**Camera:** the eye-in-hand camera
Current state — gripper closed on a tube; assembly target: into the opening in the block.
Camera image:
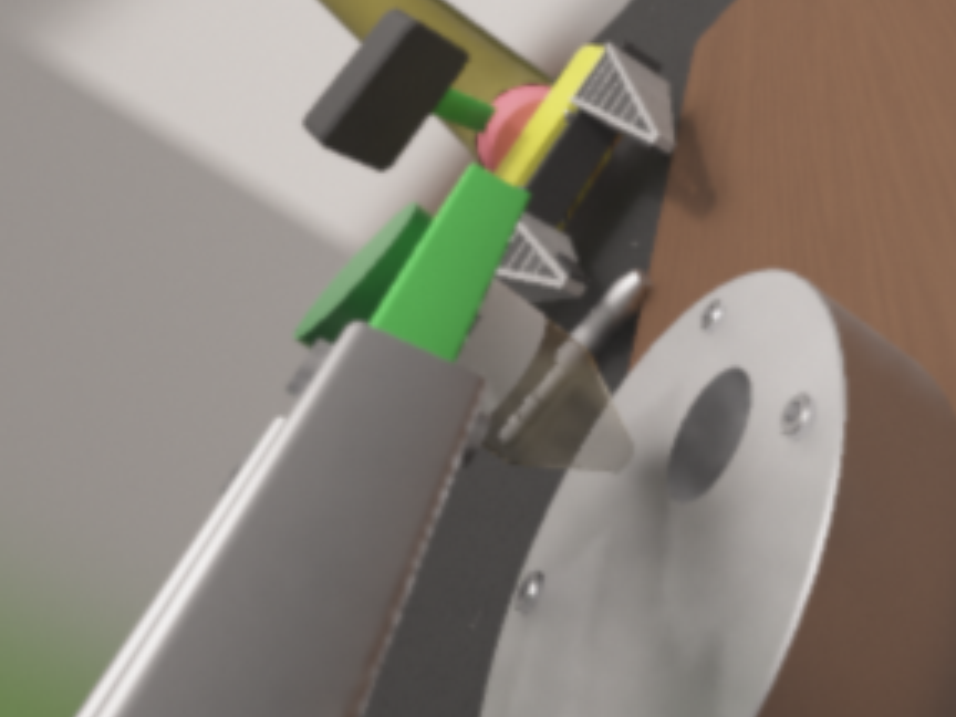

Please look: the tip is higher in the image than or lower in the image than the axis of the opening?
lower
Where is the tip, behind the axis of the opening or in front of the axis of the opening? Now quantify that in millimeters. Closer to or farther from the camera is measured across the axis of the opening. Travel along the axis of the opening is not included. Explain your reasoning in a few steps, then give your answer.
Tip at (624, 457), opening at (709, 431)
Gap along the axis ≈ 2.4 mm
Pushed straight in, it lands at (635, 464)
Its miss has a component of 50.4 px away from the viewer
Scale that way ≈ 2.81 px/mm
Offset = 50.4 / 2.81 = 17.9 mm
Answer: 17.9 mm behind
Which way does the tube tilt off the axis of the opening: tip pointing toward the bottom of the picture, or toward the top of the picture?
down
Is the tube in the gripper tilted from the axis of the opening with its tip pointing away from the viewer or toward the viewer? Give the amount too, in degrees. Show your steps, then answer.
If it were straight, the tube would be seen about 66° from end-on
It's seen about 62° from end-on
Its back end leans 66 - 62 = 4° toward the viewer, so its tip points away from the viewer
Answer: 4° away
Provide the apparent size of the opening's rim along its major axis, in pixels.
149
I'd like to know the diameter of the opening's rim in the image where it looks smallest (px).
62
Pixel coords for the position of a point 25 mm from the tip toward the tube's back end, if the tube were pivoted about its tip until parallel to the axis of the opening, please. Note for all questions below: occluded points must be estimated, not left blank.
(500, 382)
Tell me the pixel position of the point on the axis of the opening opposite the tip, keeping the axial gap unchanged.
(697, 423)
